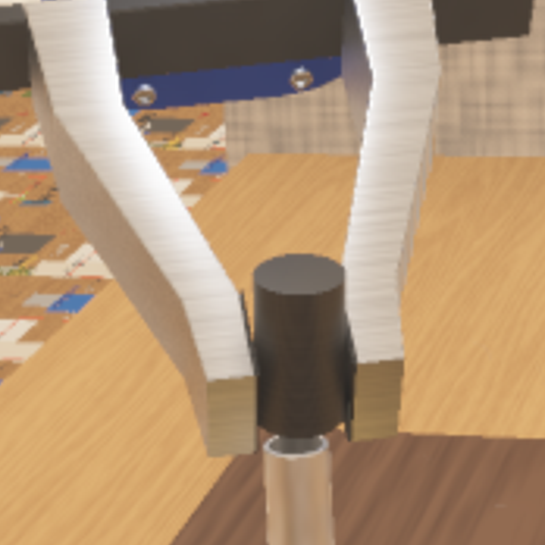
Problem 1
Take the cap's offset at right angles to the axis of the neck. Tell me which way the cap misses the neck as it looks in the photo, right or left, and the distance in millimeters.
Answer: Right, 1 millimeter

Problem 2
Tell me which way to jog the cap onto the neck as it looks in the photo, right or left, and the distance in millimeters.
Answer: Left, 1 millimeter

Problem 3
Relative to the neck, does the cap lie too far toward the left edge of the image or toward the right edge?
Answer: It lies too far toward the right edge.

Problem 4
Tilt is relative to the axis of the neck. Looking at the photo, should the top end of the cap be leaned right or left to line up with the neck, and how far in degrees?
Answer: Left, 3°

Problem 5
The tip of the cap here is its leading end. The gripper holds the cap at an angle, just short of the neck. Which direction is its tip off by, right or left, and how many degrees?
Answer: Left, 3 degrees

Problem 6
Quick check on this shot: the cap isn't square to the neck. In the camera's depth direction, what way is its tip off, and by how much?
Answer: Away from the camera, 8°

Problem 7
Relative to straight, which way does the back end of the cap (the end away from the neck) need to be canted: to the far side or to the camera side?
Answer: Far side

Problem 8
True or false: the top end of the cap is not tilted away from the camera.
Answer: True
